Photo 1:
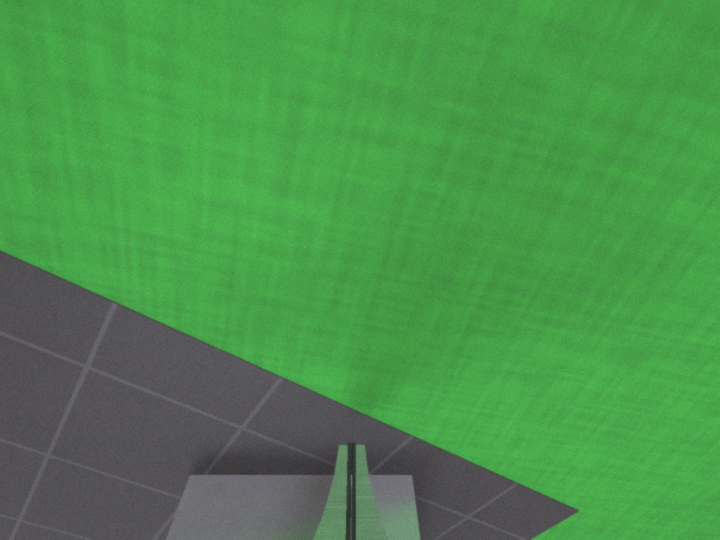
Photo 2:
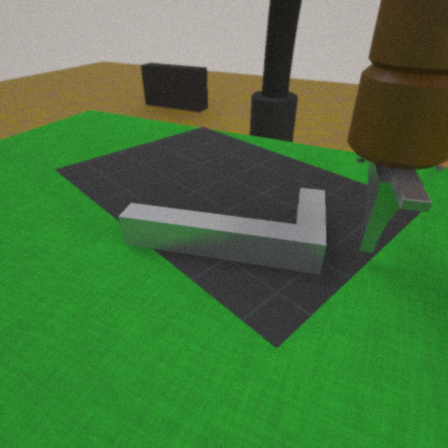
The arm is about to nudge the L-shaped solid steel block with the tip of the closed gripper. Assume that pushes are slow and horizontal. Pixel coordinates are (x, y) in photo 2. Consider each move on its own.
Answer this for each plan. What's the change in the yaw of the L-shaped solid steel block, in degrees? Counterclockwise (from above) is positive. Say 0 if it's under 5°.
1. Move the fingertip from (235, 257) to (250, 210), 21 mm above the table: 0
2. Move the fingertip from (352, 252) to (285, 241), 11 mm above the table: 0
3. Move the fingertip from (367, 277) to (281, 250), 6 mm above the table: 0
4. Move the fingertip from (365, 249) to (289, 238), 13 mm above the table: 0
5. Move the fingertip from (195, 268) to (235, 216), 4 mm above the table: -38
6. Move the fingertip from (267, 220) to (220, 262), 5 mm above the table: 0
